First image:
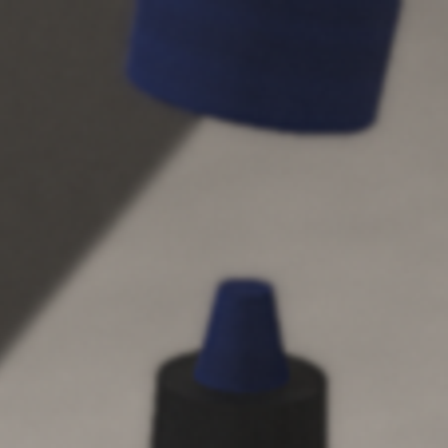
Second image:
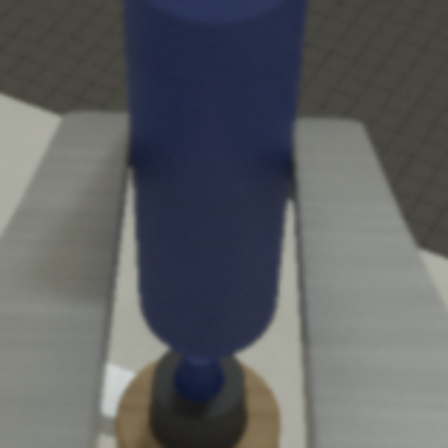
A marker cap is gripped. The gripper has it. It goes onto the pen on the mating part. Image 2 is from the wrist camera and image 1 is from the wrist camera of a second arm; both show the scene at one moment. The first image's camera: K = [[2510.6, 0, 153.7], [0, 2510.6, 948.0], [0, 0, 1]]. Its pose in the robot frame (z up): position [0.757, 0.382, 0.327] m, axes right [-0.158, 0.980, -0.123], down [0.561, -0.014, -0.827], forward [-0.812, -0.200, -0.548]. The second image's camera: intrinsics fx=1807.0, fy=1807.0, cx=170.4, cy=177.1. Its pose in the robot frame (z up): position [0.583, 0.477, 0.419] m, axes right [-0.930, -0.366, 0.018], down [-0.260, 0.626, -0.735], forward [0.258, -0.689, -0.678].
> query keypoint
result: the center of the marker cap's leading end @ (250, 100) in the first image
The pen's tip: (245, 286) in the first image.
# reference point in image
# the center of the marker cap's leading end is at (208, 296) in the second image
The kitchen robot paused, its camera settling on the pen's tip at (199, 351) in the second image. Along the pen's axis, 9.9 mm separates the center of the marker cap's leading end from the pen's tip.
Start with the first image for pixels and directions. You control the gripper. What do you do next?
Swing the marker cap's back end 9.0 degrees to the left, pivoting on its leading end. Move the marker cap 1 mm nearer to the camera. Then slide it straight on.
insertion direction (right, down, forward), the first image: [-0.02, 0.84, 0.54]
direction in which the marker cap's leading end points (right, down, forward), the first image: [-0.18, 0.84, 0.51]
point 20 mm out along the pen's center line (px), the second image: (202, 233)
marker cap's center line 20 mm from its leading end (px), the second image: (210, 196)
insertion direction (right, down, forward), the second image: [0.00, 0.63, 0.78]
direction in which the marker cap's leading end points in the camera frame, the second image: [0.01, 0.50, 0.87]
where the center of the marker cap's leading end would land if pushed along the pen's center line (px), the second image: (206, 351)
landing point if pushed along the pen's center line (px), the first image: (242, 282)

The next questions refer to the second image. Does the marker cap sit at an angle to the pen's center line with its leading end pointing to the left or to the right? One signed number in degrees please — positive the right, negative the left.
0.3
